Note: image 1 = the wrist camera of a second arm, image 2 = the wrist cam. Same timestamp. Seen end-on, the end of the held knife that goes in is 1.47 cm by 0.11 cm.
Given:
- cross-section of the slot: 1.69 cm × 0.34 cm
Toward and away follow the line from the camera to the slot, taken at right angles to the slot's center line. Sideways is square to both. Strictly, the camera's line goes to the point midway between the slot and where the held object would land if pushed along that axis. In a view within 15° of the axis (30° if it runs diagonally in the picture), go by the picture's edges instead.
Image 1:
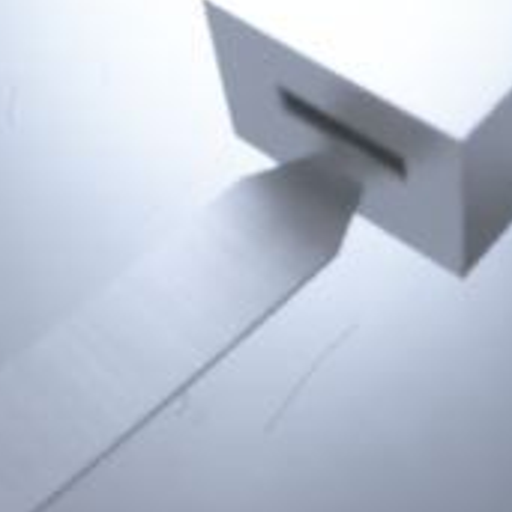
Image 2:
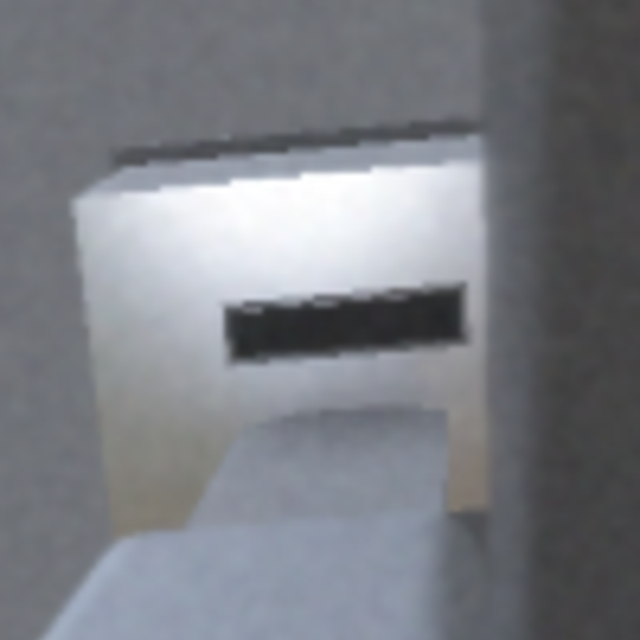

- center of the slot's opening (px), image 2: [346, 324]
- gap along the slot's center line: 0.4 mm
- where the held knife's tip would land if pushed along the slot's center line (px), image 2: [350, 412]
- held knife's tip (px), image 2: [350, 412]
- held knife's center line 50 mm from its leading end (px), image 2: [313, 533]
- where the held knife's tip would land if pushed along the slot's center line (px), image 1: [343, 168]
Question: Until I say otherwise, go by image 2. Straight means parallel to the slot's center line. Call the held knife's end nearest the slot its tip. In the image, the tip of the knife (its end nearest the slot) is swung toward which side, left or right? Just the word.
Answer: right
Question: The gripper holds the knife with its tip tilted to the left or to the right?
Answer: The tip is tilted to the right.
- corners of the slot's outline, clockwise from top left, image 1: [278, 87], [402, 160], [403, 181], [282, 107]
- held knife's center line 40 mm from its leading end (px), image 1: [55, 409]
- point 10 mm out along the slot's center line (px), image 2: [350, 338]
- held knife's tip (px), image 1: [341, 170]
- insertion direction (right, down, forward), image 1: [0.63, -0.56, 0.54]
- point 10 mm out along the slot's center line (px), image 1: [275, 194]
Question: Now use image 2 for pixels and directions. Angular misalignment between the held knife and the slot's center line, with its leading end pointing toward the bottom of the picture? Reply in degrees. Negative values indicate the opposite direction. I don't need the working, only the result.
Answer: 0
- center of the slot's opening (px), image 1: [339, 133]
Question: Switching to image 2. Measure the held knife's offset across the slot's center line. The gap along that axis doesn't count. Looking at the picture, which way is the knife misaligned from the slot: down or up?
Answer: Down
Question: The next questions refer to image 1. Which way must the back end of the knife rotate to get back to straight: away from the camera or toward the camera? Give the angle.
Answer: Toward the camera, 2°
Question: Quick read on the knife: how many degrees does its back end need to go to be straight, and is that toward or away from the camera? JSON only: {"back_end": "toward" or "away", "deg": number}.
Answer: {"back_end": "toward", "deg": 2}
